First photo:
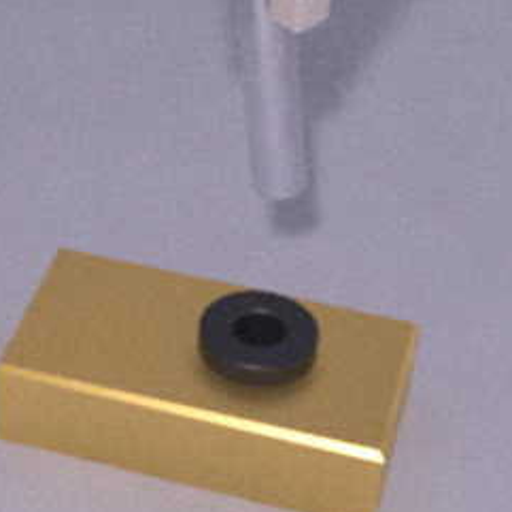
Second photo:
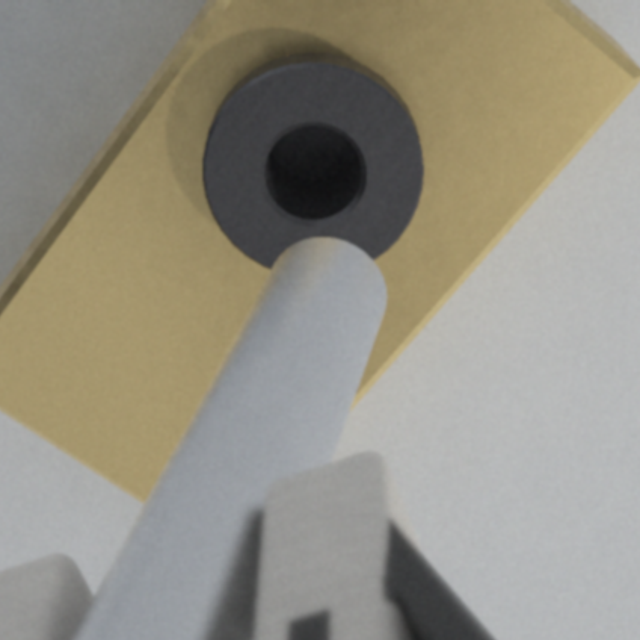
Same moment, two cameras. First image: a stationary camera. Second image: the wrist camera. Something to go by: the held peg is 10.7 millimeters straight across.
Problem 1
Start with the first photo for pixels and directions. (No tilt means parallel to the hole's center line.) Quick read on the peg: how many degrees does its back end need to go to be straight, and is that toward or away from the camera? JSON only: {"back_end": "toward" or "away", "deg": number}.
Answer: {"back_end": "toward", "deg": 8}

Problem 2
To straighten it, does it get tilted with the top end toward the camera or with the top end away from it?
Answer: Top toward

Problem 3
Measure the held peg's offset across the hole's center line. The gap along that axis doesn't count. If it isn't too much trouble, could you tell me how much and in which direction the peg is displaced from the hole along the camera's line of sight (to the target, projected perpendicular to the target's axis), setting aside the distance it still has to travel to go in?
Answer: 1.1 mm toward the camera

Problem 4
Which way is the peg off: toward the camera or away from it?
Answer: Toward the camera, 1.1 mm.

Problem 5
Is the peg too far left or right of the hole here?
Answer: right

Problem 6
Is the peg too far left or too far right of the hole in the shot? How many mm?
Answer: Right, 1.3 mm

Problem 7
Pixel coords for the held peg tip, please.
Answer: (279, 186)

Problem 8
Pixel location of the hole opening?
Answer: (259, 327)

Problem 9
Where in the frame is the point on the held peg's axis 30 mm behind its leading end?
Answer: (268, 46)

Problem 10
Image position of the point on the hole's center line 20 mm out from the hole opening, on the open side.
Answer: (266, 252)

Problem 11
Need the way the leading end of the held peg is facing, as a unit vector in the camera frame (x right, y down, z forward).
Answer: [0.14, 0.87, 0.47]

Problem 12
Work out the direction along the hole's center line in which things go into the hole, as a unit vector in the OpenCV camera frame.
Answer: [0.00, 0.79, 0.61]

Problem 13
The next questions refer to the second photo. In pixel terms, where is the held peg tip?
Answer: (327, 293)

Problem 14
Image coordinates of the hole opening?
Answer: (313, 175)

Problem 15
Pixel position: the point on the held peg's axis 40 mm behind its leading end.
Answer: (209, 558)

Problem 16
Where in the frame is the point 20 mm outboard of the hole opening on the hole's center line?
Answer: (311, 233)

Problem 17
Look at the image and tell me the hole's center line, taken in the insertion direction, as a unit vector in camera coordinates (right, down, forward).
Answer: [0.00, -0.44, 0.90]

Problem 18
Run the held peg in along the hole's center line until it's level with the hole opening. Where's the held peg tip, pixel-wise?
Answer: (326, 170)

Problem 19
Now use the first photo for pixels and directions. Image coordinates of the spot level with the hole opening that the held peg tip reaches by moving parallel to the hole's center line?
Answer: (264, 331)

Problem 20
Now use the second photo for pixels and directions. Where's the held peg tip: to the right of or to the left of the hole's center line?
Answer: Right

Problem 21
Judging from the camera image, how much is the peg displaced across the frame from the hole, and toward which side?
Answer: 1.5 mm toward the right

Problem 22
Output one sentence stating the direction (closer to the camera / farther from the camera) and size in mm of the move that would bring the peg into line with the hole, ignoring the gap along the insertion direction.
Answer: Move it 0.6 mm farther from the camera.

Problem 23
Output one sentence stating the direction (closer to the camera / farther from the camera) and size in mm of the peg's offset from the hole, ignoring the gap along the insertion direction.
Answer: The peg is 0.6 mm closer to the camera.
